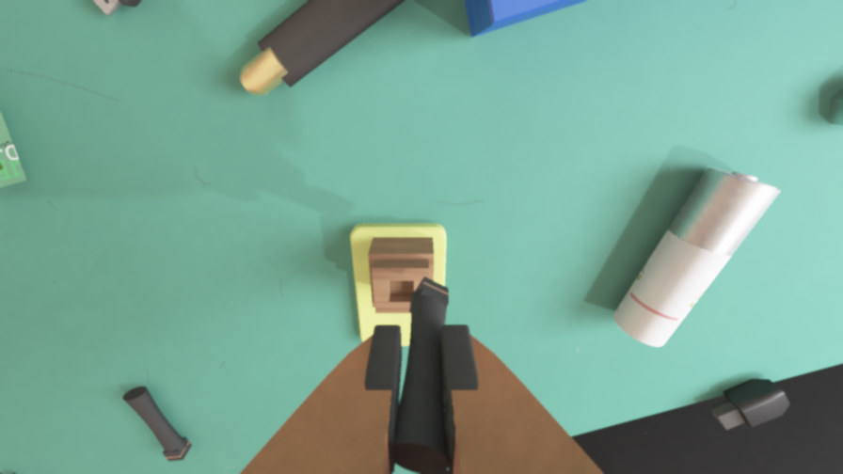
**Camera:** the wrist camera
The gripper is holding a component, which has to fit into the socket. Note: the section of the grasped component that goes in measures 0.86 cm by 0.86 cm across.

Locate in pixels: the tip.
(429, 291)

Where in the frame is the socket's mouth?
(401, 291)

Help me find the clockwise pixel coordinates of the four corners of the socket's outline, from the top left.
(387, 280), (413, 280), (414, 302), (388, 302)

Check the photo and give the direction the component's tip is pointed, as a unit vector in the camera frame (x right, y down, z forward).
[0.06, -0.45, 0.89]

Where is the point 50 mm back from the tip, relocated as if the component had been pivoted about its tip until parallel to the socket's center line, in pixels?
(435, 450)

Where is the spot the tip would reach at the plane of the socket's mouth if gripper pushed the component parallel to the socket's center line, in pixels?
(429, 271)

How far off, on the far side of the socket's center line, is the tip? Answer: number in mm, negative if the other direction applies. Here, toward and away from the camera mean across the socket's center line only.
-8.9

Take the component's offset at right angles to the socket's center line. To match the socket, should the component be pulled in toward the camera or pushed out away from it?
Pushed out

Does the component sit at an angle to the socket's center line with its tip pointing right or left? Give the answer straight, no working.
Right

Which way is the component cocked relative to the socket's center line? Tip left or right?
Right

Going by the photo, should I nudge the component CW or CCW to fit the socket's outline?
Nudge it 28° CCW.

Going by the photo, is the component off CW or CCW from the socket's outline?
It's off 28° CW.

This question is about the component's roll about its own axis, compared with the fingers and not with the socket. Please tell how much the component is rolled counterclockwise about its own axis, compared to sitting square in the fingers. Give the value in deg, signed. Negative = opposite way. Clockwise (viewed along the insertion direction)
-28

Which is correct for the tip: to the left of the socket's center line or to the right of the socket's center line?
Right

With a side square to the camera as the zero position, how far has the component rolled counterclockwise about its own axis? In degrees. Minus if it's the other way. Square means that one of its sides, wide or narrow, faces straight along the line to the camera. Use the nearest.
-26

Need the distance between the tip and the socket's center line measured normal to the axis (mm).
13.1 mm
